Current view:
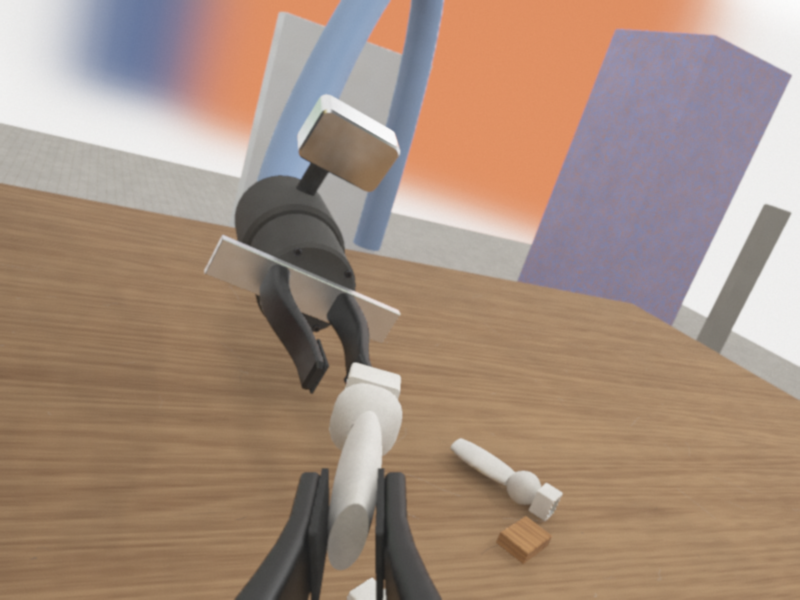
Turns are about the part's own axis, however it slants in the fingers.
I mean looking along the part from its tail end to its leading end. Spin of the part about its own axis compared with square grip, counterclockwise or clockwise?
Clockwise
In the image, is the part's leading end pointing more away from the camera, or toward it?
Away
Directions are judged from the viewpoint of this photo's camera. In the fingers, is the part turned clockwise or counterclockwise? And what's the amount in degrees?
Clockwise, 16 degrees
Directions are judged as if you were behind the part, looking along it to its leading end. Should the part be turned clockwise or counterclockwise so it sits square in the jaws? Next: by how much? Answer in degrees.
Counterclockwise, 16 degrees
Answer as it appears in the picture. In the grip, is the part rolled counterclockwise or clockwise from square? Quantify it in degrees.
Clockwise, 16 degrees
